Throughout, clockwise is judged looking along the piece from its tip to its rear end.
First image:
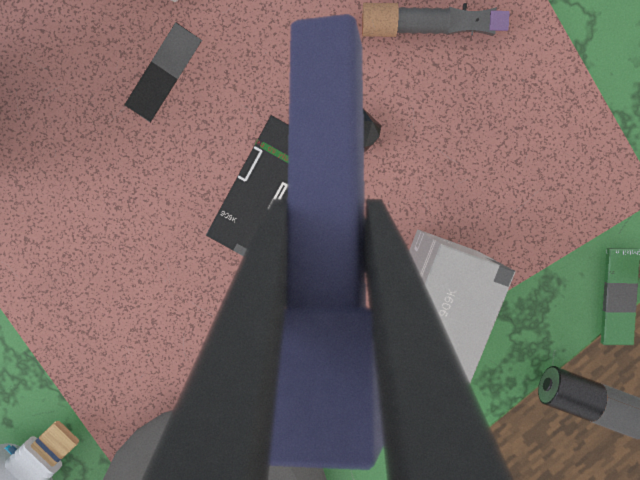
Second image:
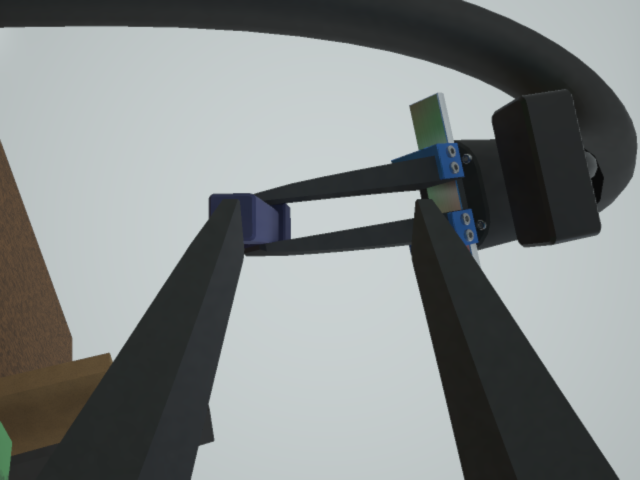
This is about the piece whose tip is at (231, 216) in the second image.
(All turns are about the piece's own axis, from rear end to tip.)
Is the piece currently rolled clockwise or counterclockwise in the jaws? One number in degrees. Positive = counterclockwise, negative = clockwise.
-11

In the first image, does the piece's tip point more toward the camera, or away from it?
away
